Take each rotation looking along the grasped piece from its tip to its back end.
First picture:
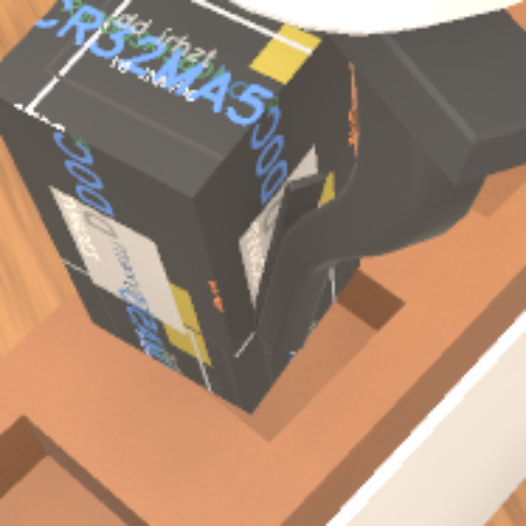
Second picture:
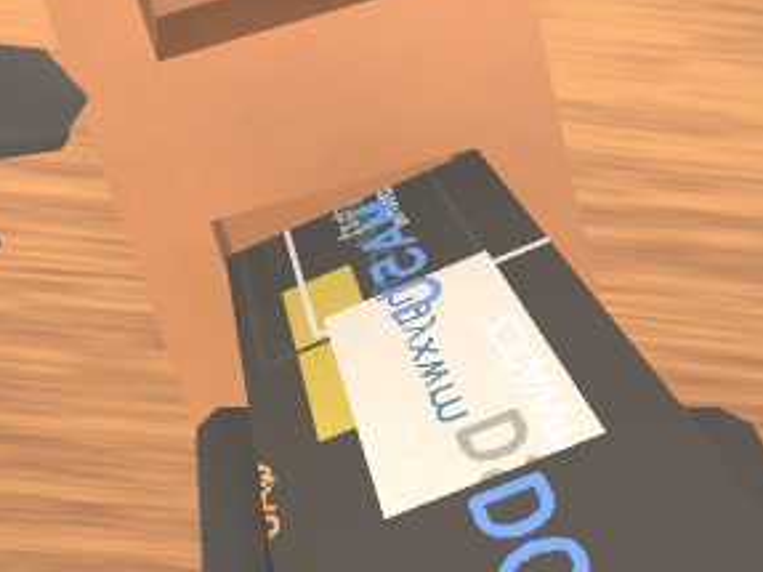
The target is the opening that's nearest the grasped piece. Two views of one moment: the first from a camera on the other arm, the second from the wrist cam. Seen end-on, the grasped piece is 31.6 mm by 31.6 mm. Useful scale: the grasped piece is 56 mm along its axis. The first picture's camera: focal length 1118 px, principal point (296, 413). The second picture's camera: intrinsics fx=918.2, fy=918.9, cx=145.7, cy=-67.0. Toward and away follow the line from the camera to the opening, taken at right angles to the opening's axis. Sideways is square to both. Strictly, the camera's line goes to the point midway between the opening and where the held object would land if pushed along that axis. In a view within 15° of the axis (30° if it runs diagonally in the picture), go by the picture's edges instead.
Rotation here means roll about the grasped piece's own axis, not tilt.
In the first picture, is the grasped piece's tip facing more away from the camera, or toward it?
Away

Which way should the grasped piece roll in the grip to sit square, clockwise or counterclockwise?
Counterclockwise

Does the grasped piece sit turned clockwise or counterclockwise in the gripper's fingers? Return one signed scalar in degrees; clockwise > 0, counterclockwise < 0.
26
